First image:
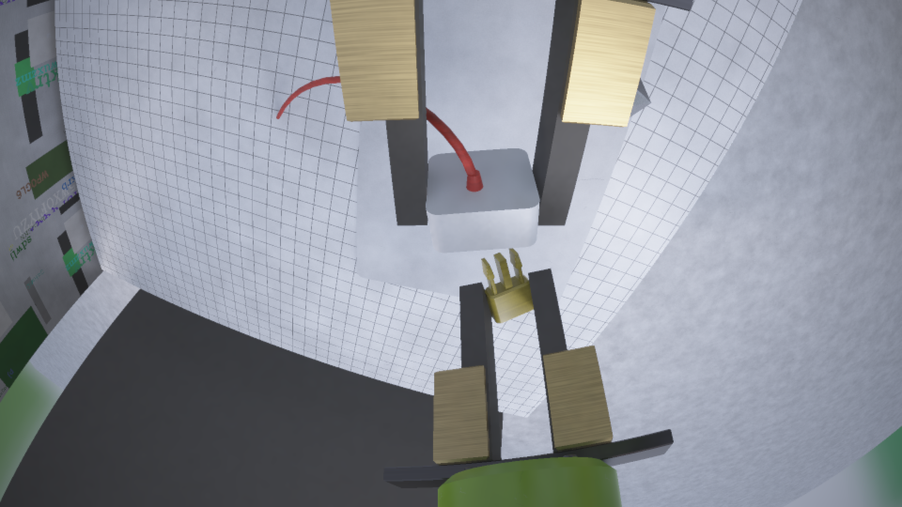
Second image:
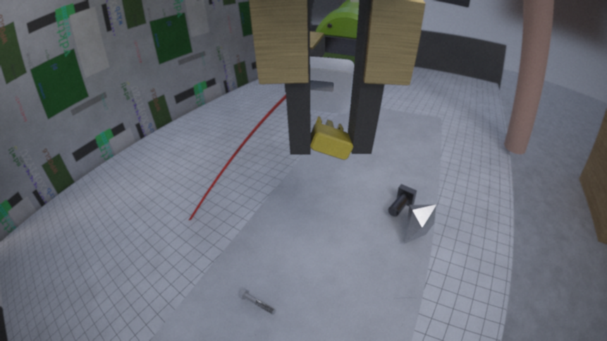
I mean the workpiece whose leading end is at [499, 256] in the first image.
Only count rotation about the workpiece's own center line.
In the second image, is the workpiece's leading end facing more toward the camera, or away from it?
Away

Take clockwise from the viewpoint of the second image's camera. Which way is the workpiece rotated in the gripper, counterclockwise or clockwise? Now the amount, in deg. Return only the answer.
20° clockwise

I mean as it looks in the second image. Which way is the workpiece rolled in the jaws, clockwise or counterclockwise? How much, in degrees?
20° clockwise

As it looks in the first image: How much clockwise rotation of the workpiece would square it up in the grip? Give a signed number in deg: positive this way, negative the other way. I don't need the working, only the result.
20
